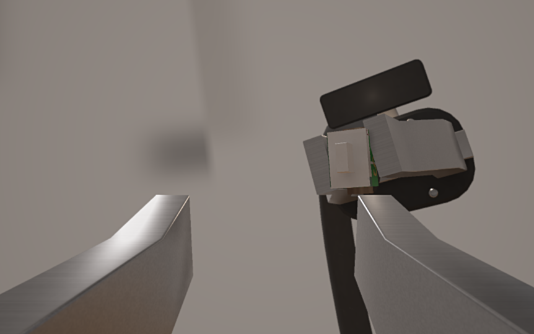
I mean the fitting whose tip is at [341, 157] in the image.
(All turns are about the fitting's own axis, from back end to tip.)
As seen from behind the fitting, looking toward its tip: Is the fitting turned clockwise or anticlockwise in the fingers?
anticlockwise
